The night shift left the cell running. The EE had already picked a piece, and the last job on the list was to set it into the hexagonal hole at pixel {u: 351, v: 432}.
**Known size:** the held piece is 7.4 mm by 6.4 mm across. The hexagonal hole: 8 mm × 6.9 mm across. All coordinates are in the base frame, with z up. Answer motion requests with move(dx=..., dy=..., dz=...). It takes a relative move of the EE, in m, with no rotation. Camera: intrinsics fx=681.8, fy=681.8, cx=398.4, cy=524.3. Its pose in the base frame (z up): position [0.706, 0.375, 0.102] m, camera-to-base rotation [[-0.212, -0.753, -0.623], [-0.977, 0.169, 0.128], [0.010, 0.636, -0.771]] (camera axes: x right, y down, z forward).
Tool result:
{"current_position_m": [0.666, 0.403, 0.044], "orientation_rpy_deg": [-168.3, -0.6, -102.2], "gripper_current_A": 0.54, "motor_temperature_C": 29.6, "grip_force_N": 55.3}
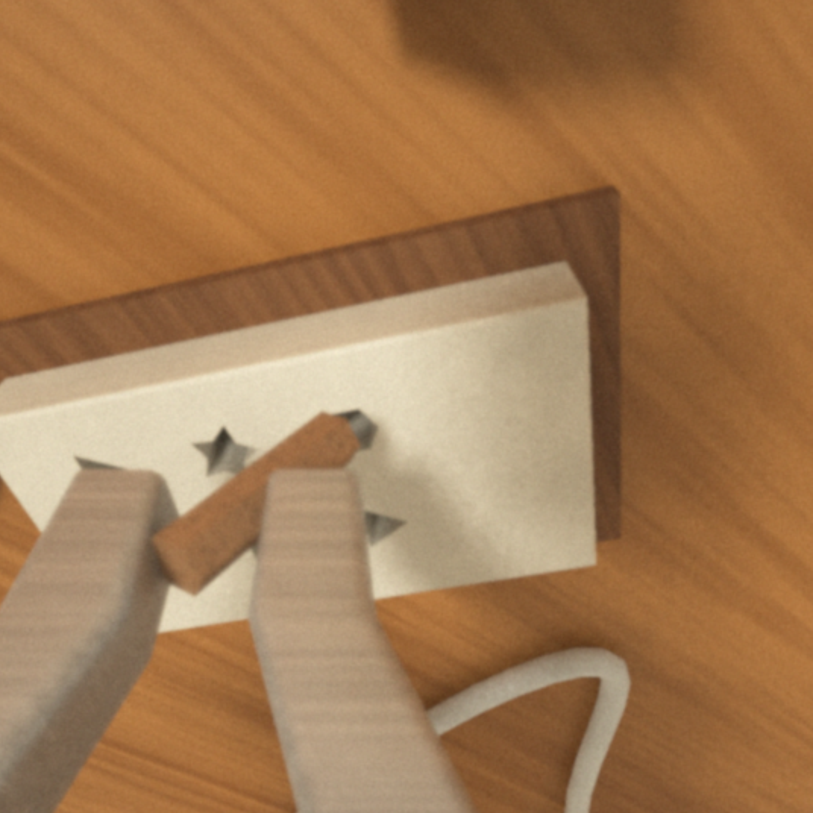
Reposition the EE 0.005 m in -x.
move(dx=-0.005, dy=0.000, dz=0.000)
